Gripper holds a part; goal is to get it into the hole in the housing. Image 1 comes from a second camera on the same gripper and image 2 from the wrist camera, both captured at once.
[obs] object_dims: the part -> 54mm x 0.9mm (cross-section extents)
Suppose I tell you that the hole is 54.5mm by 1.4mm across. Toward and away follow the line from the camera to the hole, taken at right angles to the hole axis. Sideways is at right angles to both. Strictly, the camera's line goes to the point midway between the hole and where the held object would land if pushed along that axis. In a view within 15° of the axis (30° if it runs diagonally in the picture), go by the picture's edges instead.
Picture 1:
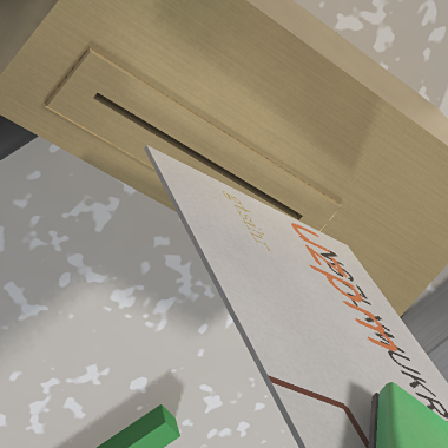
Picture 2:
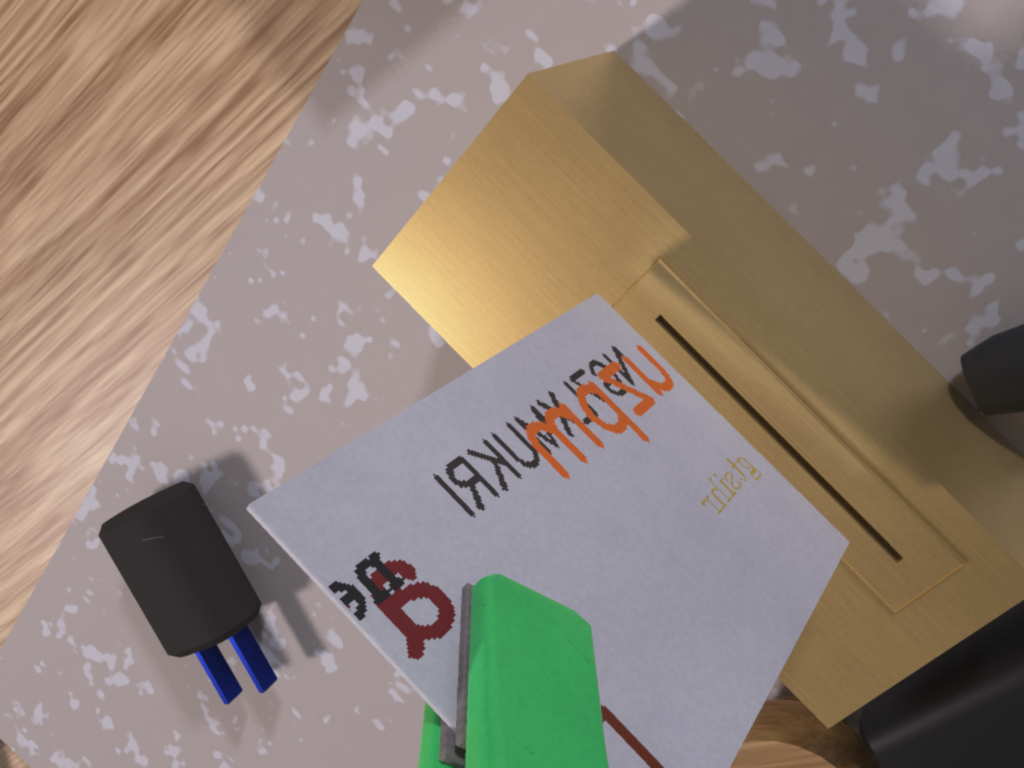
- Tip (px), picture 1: [252, 199]
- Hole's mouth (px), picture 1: [205, 160]
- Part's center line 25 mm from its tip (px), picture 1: [296, 268]
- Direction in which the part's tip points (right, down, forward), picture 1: [-0.41, -0.45, 0.79]
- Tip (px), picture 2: [719, 416]
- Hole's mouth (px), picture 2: [778, 438]
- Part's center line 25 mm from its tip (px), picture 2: [663, 476]
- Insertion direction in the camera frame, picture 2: [0.38, -0.32, 0.87]
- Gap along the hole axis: 8.5 mm
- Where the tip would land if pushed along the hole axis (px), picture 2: [732, 398]
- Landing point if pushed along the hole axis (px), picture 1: [242, 179]
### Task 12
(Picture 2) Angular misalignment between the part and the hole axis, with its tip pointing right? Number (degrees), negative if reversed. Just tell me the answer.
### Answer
4
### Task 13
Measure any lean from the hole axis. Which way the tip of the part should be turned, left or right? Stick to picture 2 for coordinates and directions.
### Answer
It should be turned to the left.
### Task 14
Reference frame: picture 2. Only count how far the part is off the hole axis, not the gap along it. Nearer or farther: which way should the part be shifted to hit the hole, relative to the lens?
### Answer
Farther
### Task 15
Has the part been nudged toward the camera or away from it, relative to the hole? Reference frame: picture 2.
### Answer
Toward it
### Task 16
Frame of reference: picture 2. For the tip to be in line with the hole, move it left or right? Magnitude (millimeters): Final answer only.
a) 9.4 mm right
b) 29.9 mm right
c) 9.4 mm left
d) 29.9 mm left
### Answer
a
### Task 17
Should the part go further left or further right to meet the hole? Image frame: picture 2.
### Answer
right
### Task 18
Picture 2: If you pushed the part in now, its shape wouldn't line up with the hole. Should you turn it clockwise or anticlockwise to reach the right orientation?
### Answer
Turn it clockwise.
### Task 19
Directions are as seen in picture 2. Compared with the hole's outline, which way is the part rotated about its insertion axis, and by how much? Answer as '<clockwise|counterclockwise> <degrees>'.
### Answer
counterclockwise 2
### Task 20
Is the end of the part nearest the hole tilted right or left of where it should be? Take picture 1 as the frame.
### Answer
left
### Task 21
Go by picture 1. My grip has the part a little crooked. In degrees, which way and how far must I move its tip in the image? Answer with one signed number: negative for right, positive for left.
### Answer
-4°
